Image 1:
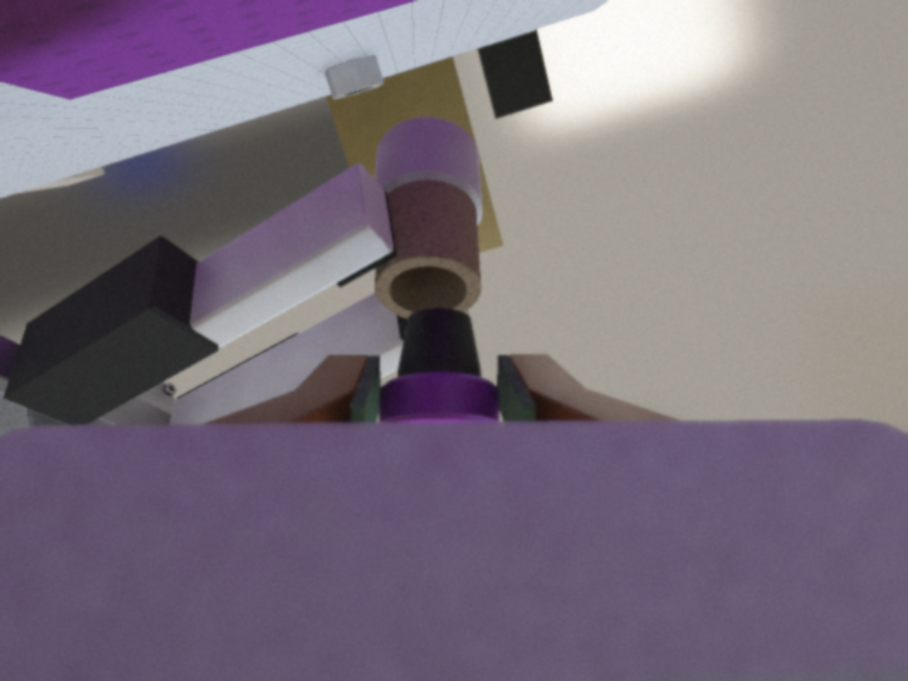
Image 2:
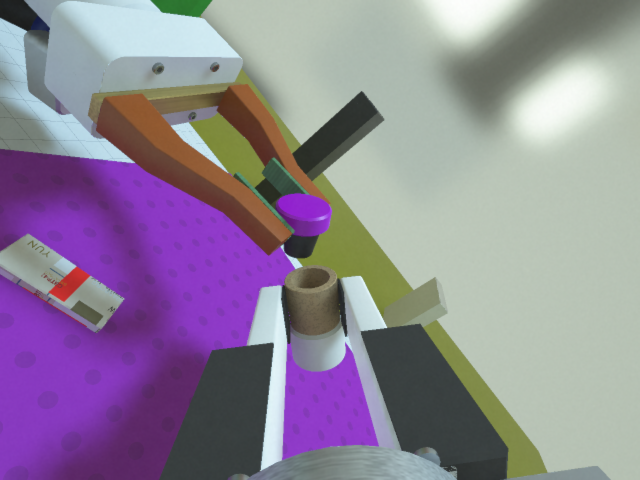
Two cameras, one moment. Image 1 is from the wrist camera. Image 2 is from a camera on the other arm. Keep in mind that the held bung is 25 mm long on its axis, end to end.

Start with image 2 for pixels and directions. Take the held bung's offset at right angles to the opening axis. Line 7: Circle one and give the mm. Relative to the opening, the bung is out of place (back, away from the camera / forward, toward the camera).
Back, away from the camera, 6 mm
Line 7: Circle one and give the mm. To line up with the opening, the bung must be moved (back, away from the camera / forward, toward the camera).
Forward, toward the camera, 6 mm
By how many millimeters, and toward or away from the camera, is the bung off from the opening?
6 mm away from the camera.
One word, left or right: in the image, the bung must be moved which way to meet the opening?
right
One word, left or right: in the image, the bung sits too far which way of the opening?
left
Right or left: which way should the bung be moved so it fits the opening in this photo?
right
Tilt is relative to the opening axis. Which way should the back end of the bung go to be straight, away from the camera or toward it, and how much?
Away from the camera, 8.7 degrees.
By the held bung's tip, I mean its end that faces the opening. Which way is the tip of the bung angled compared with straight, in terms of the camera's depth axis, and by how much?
Away from the camera, 8.7°
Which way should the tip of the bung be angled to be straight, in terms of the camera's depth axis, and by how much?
Toward the camera, 8.7°
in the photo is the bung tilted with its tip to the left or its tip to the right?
left
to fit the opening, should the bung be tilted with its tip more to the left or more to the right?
right
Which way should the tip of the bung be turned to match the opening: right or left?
Right
